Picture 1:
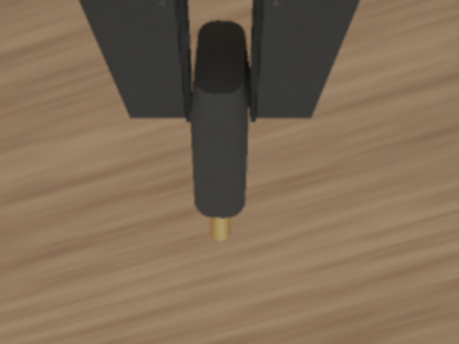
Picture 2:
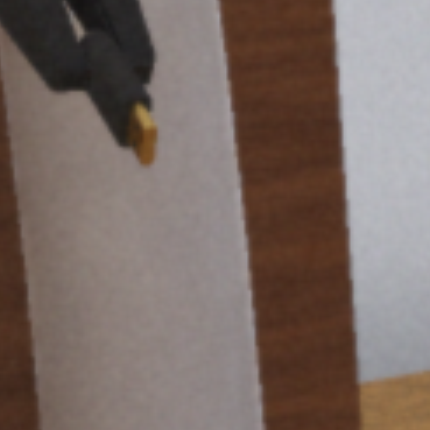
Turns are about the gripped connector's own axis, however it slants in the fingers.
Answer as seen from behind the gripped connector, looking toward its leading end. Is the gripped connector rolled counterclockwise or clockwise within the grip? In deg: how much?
clockwise, 3°

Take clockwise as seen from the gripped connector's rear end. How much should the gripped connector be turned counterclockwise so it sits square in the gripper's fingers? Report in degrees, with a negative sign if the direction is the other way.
3

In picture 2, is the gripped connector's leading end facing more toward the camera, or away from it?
toward

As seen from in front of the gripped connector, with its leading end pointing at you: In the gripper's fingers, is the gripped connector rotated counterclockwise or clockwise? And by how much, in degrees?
counterclockwise, 3°
